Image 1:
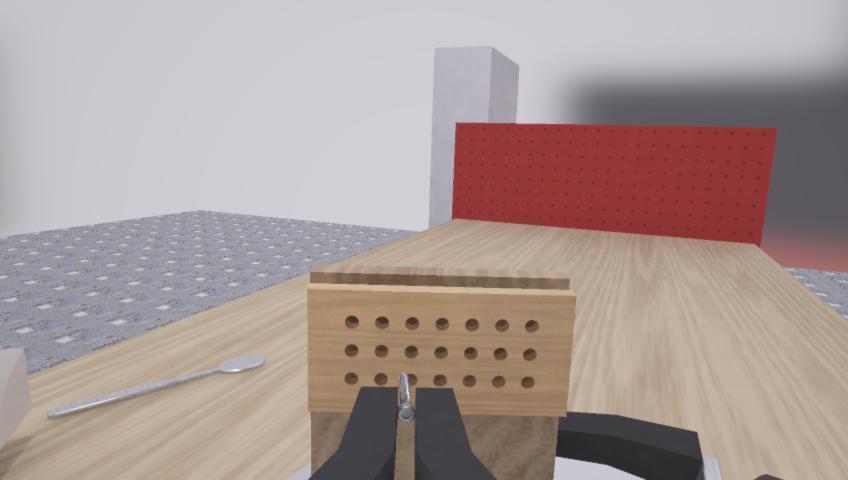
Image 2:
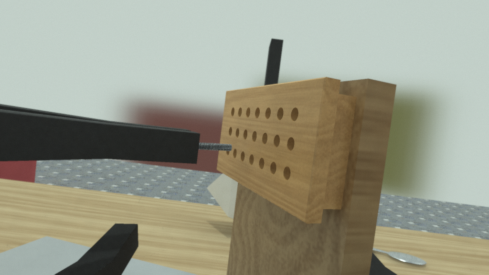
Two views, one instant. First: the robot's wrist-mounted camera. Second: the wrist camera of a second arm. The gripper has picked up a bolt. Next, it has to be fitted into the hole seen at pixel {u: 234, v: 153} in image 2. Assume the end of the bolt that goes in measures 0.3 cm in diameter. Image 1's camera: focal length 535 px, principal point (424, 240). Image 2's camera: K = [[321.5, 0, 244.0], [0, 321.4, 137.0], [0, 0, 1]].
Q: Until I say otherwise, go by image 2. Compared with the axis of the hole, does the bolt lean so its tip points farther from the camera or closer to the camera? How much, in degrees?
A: 3 degrees farther
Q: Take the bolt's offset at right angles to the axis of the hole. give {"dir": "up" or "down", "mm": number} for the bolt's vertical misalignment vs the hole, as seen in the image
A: {"dir": "up", "mm": 2.3}
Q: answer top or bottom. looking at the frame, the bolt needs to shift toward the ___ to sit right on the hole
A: bottom
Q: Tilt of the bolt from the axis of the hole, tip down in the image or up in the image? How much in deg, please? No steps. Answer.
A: 2 degrees up
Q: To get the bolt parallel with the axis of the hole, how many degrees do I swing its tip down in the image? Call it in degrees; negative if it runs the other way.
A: 2
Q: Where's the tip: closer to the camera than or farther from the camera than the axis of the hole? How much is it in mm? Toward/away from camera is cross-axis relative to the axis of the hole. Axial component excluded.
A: 7.2 mm closer
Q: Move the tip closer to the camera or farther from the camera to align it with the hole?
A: Farther
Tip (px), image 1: (403, 377)
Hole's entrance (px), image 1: (381, 379)
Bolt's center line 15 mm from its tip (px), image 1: (405, 403)
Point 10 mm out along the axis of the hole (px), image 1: (378, 394)
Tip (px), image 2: (230, 147)
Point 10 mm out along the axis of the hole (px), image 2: (213, 151)
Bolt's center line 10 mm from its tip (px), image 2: (207, 146)
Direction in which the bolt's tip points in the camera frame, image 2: [0.90, 0.06, 0.44]
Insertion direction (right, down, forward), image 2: [0.92, 0.10, 0.39]
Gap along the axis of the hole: 4.8 mm
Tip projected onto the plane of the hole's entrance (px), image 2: (241, 148)
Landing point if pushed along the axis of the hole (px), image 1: (403, 370)
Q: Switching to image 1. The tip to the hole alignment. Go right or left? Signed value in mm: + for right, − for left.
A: -6.7
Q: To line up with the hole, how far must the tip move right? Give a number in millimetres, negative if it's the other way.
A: -6.7
